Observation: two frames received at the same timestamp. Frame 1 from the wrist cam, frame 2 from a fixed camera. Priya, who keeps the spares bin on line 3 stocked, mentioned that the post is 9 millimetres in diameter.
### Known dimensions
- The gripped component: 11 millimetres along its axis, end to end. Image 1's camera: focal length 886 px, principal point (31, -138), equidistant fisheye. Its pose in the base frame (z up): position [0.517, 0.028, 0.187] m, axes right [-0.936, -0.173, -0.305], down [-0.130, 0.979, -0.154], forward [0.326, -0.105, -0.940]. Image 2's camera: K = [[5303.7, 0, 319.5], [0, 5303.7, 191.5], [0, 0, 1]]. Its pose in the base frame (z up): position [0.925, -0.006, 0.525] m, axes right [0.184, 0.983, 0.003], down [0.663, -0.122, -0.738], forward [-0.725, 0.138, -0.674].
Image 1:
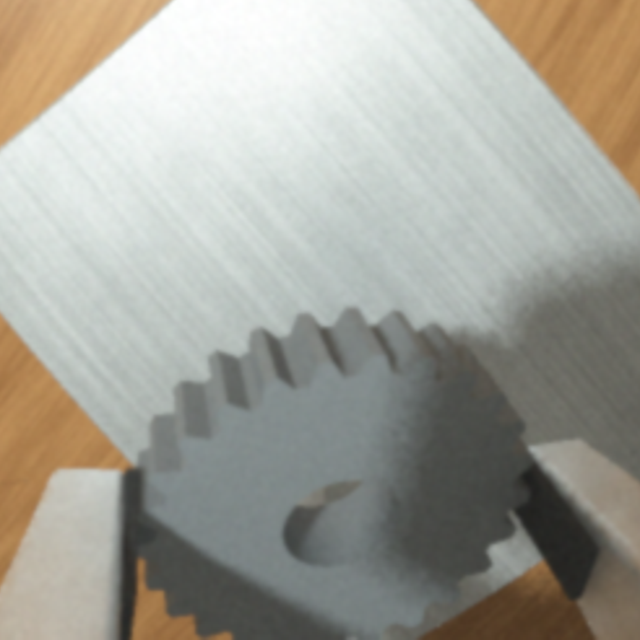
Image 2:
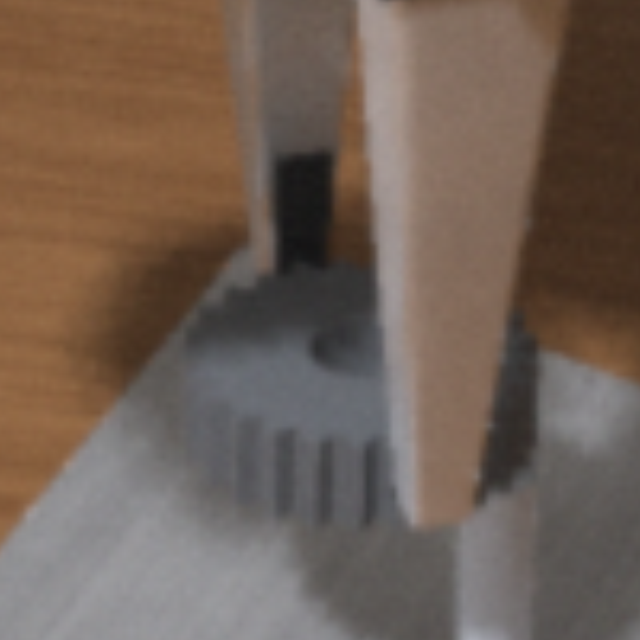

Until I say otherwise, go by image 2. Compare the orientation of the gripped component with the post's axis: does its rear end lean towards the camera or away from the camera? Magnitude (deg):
12° away
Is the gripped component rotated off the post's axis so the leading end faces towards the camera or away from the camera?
Towards
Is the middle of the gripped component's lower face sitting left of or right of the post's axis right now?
Left
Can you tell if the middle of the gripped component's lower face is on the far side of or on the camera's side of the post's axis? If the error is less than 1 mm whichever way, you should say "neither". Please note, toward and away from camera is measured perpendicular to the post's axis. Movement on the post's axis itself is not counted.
Camera's side
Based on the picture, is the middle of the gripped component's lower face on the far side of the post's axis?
No
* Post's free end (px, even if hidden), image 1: (287, 538)
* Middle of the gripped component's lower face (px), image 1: (321, 466)
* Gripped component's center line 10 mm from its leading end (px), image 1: (339, 517)
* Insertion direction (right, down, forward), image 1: [0.31, 0.15, 0.94]
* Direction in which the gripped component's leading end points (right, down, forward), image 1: [0.11, 0.07, 0.99]
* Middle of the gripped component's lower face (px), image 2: (359, 433)
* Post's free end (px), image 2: (499, 468)
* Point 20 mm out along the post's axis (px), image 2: (504, 344)
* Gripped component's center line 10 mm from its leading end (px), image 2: (360, 359)
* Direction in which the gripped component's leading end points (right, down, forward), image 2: [-0.01, 0.87, 0.50]
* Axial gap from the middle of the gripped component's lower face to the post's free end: 8.9 mm
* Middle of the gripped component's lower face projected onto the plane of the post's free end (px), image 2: (358, 488)
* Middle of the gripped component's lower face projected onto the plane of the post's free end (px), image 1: (322, 430)
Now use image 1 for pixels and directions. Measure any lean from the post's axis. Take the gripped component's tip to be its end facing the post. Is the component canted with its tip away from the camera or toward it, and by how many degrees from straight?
Tip toward the camera, 6°
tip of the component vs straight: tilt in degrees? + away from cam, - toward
-6°
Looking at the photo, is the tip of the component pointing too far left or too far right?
It's pointing too far left.
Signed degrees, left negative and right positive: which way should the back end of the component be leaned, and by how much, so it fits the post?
-11°
